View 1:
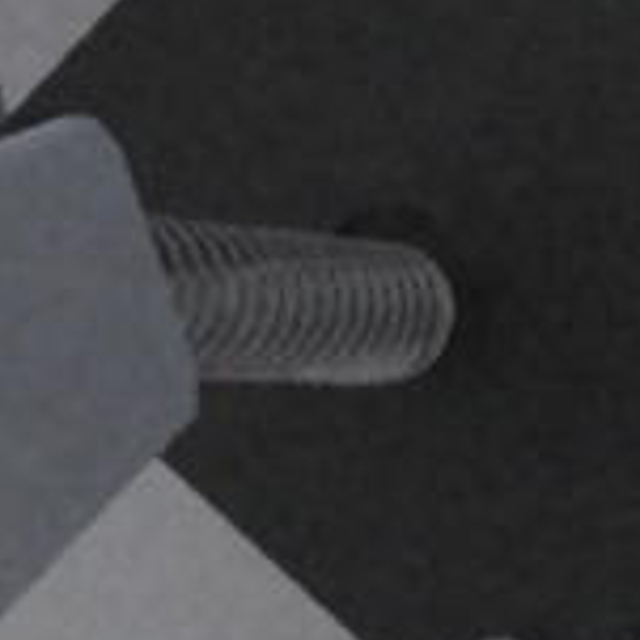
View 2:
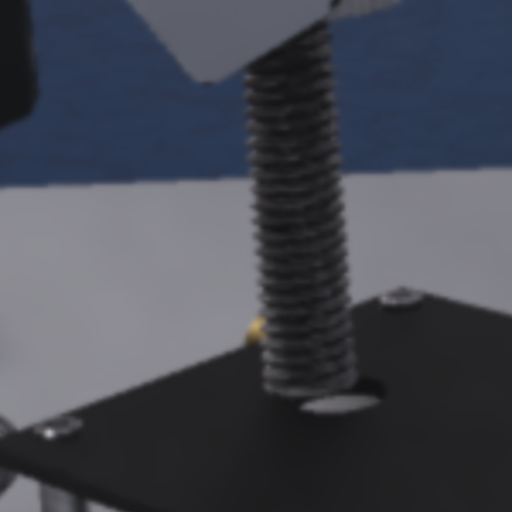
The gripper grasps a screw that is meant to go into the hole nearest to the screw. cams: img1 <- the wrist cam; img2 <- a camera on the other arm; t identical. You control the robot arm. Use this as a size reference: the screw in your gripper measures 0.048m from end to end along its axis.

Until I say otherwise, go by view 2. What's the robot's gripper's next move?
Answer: Tilt the screw's tail end 4° closer to the camera, pivoting on its tip. Move the screw 2.9 mm right and 0.9 mm farther from the camera. Then guide it straight in.
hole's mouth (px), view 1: (387, 275)
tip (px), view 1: (391, 313)
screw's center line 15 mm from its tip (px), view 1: (227, 301)
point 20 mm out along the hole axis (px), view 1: (186, 249)
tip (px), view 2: (310, 386)
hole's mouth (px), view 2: (339, 393)
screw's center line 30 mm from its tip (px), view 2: (290, 99)
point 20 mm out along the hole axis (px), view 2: (326, 207)
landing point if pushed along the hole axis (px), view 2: (311, 398)
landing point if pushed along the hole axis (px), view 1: (403, 315)
